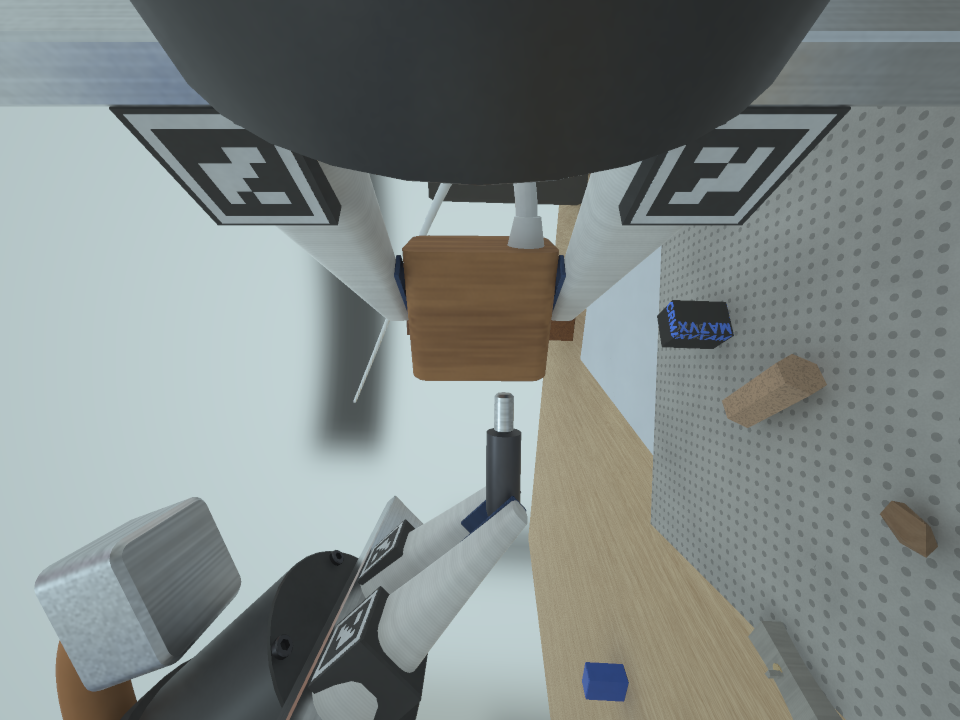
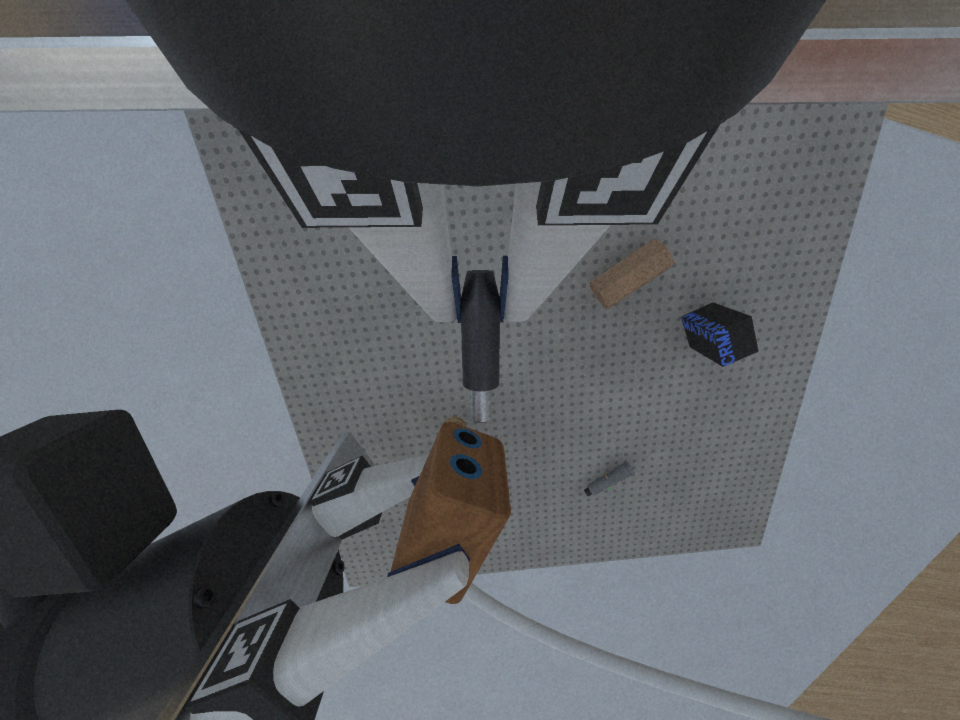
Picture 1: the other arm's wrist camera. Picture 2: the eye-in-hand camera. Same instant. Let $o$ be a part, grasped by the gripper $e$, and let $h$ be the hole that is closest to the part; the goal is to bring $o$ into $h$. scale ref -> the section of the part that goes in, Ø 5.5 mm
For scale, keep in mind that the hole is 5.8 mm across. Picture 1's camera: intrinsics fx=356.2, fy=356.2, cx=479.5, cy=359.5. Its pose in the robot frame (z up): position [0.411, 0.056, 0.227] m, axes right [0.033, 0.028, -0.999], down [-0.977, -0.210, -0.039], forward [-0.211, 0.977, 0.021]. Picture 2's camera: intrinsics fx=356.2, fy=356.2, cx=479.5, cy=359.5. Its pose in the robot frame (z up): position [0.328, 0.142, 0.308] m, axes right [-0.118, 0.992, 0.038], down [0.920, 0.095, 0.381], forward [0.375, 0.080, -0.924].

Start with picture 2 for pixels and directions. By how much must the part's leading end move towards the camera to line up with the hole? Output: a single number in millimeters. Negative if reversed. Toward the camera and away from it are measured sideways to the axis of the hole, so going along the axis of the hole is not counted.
-3
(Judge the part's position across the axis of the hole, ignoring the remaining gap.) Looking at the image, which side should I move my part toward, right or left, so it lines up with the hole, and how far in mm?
Left, 1 mm
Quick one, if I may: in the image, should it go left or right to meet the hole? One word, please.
left
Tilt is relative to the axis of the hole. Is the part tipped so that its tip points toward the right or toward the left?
Its tip points toward the right.
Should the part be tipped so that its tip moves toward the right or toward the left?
Its tip should move toward the left.
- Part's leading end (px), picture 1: (504, 393)
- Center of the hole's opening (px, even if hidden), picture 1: (517, 366)
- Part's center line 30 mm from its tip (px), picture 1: (503, 497)
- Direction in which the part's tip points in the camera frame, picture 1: [0.00, -1.00, -0.09]
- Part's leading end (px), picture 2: (481, 419)
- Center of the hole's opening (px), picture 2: (467, 438)
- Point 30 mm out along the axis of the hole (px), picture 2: (510, 349)
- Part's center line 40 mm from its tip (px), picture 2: (480, 272)
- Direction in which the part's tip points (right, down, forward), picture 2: [0.01, 0.94, 0.35]
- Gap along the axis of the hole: 9 mm
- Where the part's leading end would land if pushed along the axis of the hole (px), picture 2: (469, 444)
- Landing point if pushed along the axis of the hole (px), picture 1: (505, 365)
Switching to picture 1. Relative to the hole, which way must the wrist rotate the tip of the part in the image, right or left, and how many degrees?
Right, 2.7 degrees
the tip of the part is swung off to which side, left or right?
left
